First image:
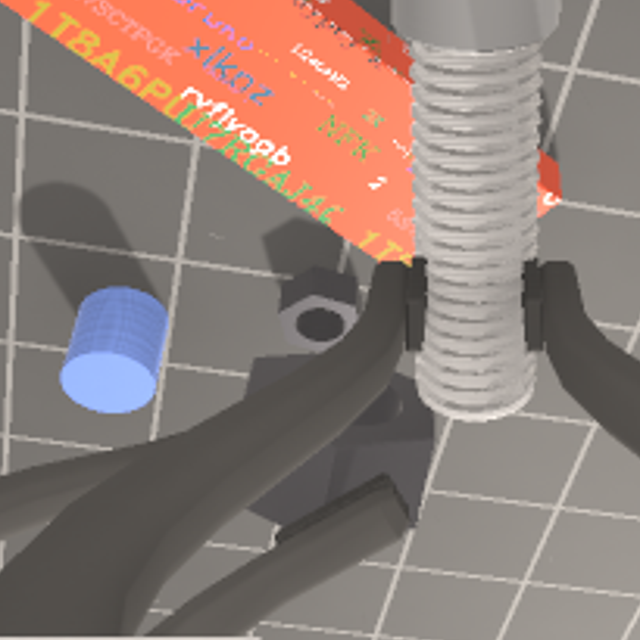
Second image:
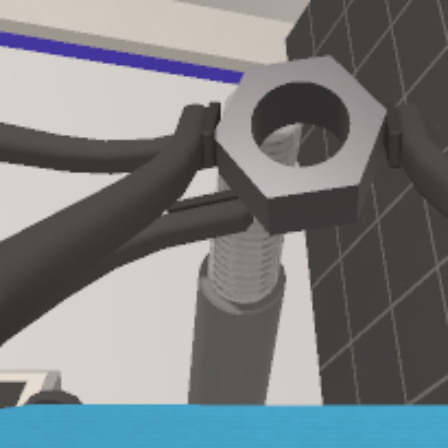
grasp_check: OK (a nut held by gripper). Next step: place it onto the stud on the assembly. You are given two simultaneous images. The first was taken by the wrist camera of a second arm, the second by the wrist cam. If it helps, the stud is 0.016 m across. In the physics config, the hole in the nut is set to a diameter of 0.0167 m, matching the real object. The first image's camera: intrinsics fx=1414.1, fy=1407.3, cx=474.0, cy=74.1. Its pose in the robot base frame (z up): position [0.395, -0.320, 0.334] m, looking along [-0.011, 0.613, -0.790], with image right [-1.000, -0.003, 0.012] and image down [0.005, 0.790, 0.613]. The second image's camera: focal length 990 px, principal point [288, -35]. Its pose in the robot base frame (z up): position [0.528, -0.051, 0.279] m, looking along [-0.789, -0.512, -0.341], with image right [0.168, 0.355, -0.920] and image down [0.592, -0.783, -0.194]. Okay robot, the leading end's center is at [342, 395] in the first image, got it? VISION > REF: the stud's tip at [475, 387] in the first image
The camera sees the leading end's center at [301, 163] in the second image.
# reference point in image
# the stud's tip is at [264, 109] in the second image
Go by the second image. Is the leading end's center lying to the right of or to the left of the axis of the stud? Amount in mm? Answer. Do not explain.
8.4 mm right
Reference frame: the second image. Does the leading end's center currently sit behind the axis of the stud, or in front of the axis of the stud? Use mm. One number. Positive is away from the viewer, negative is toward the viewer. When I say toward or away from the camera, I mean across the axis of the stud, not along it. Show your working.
The second image: leading end at [301, 163], stud at [264, 109]
The first image: leading end at [342, 395], stud at [475, 387]
Let g be the gap along the axis, d the offset away from the second image's camera, and s the offset to the right in the second image
s ≈ 8.4 mm
In the second image it looks -8.7 mm out along the axis: 0.72 g + 0.69 d - 0.02 s = -8.7
In the first image it looks -18.0 mm across the axis (right is positive): 0.96 d - 0.28 s = -18.0
Solving: g = 3.8 mm, d = -16.3 mm
Final answer: -16.3
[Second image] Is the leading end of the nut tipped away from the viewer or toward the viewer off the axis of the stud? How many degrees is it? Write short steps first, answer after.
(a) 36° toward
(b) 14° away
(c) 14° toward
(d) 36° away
Leading end at [301, 163]
10 mm back along its center line: [300, 134]
If it were straight, that would be at [308, 123]
The difference has a component of 10.1 px toward the viewer
At about 4.17 px/mm, that's 10.1 / 4.17 = 2.4 mm
Its back end leans asin(2.4 / 10) = 14° that way, so its leading end points away from the viewer
Final answer: b
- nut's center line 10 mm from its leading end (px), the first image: [328, 461]
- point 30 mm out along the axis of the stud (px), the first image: [475, 565]
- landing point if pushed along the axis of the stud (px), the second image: [299, 178]
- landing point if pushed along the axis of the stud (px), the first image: [341, 371]
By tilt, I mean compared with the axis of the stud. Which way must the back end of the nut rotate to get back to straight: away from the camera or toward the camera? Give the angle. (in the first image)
Away from the camera, 9°
